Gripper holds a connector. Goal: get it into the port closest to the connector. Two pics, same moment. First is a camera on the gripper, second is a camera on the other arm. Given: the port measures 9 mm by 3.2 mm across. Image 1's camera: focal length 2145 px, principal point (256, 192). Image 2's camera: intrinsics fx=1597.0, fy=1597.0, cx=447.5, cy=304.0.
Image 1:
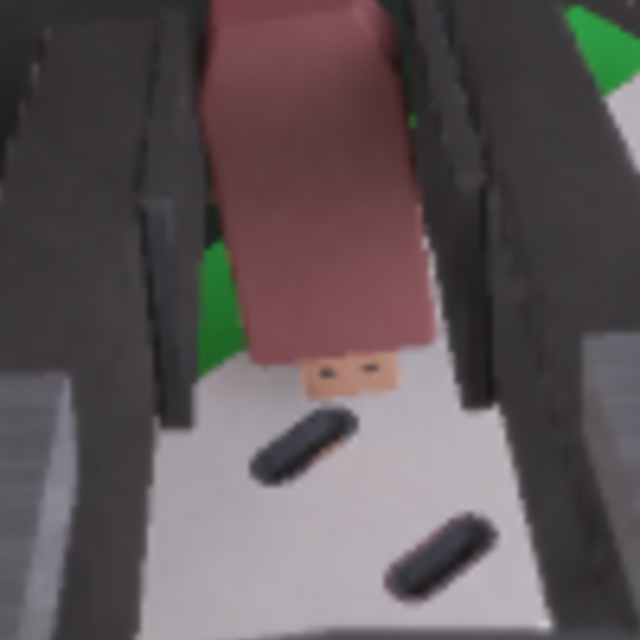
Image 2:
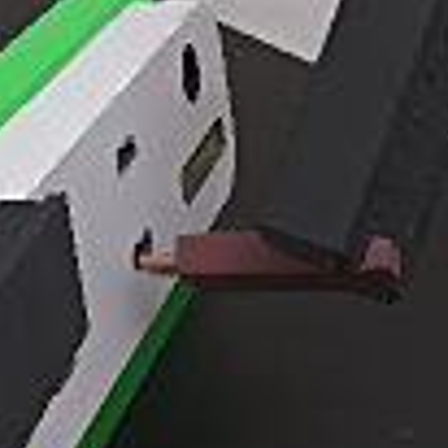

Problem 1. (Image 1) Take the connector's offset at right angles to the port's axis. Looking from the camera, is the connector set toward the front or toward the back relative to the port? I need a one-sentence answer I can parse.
It is set toward the back.
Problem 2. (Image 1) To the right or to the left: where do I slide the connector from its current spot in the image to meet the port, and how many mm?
To the left, 4.9 mm
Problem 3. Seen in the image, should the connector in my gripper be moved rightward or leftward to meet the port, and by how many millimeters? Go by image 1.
Leftward, 4.9 mm
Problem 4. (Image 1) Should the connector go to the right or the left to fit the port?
It should go to the left.
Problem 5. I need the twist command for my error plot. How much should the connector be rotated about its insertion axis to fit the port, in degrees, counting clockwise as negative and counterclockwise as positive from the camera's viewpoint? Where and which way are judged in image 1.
38°
